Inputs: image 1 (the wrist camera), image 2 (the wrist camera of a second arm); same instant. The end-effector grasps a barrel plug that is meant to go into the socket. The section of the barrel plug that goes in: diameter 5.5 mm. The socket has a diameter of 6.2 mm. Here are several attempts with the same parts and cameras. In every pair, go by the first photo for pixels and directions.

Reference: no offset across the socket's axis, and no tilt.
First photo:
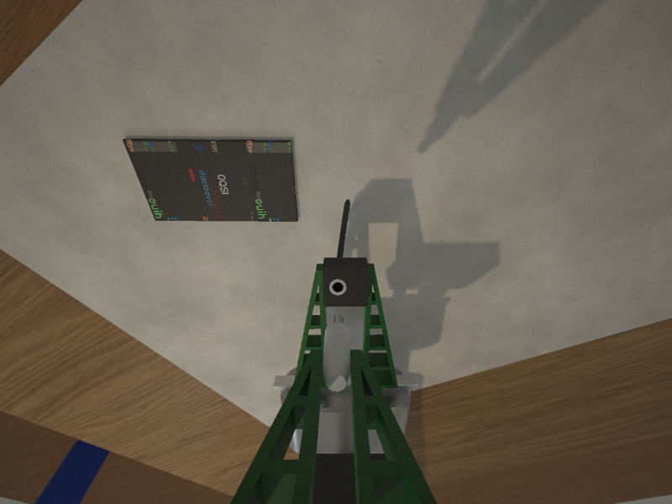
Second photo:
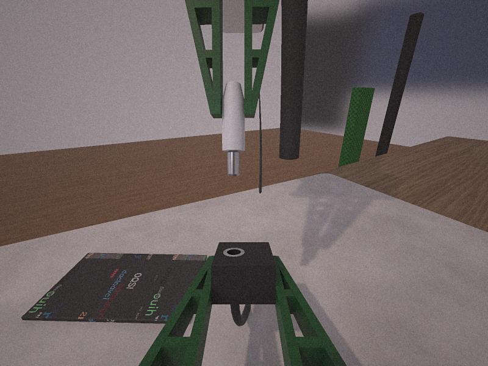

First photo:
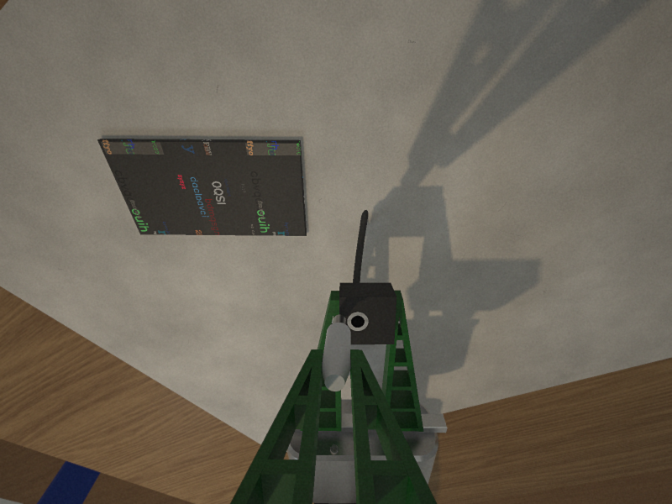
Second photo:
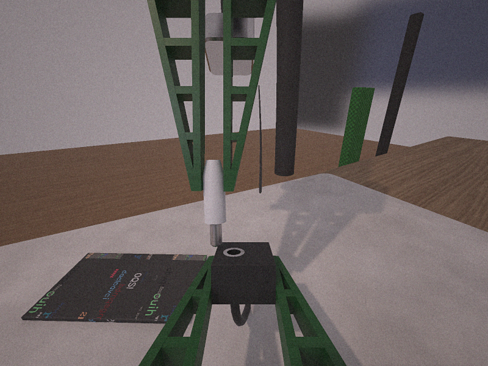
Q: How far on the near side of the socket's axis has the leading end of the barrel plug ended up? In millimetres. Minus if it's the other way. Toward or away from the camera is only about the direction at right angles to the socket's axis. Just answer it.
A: 2.8

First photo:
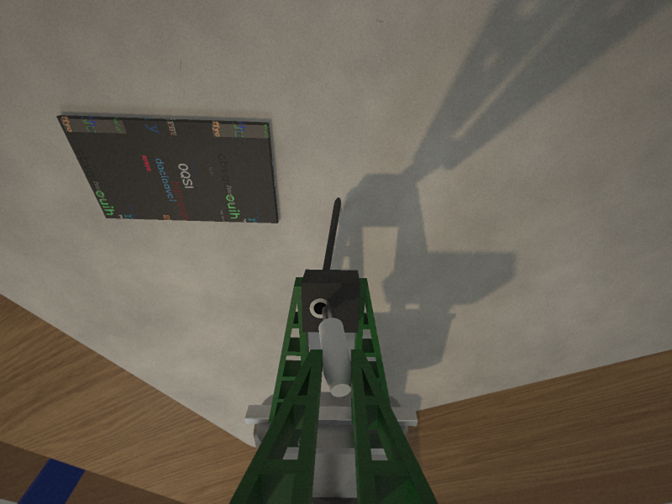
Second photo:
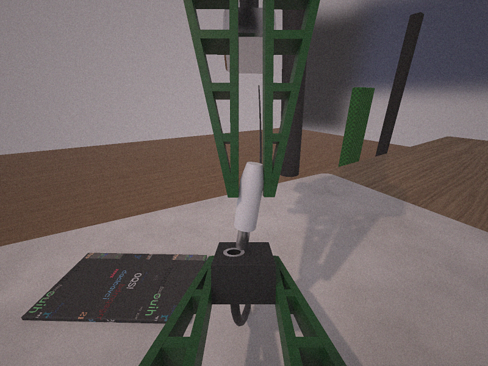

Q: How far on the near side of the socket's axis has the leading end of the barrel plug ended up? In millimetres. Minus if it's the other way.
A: 1.0

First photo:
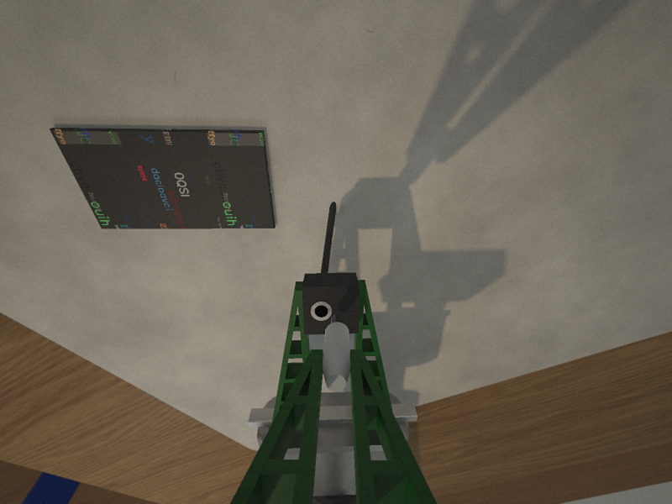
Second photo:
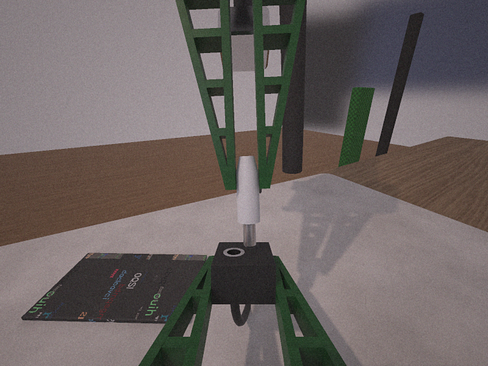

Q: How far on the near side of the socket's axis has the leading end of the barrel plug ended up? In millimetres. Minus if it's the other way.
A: -1.9
